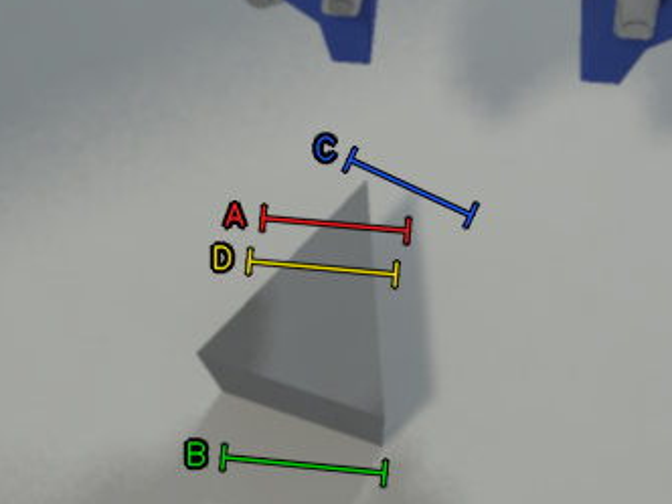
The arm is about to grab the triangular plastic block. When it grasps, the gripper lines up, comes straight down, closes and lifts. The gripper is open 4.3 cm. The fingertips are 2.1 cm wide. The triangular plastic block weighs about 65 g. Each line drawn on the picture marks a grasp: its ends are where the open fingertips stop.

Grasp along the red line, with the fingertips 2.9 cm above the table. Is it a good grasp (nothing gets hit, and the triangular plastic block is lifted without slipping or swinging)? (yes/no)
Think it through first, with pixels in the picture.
Open fingertips: (263, 218) and (407, 230)
Way in: clear.
The fingers overlap it by 1.6 cm from their tips.
Width at the pads: 1.5 cm
Once gripped, the pads press on it about 25° from head-on.
Weight: about 65 g
Center of mass: (321, 335), 3.1 cm horizontally from the middle of where it's gripped
The pads can hold that.
Answer: yes
